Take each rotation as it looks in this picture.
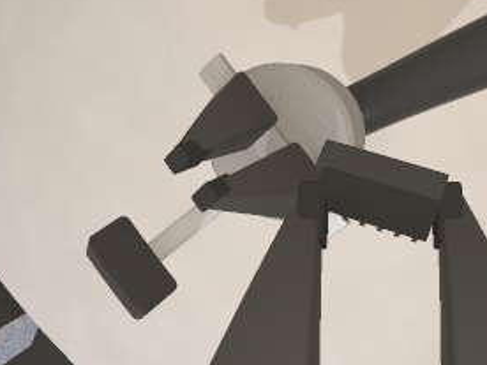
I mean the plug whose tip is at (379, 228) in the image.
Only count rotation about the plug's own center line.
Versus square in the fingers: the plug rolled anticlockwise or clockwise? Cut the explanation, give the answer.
Clockwise

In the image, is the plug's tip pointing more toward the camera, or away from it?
Away

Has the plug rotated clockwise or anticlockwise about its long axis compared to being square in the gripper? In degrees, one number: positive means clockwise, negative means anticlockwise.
18
